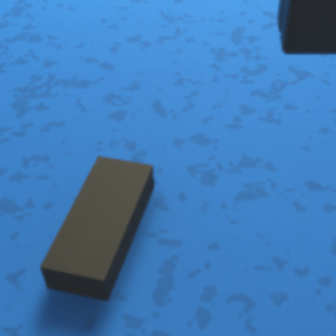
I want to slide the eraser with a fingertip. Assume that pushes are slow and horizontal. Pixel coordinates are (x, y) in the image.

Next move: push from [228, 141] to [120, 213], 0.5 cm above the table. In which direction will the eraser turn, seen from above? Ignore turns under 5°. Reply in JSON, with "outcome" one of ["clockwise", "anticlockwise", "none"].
{"outcome": "anticlockwise"}
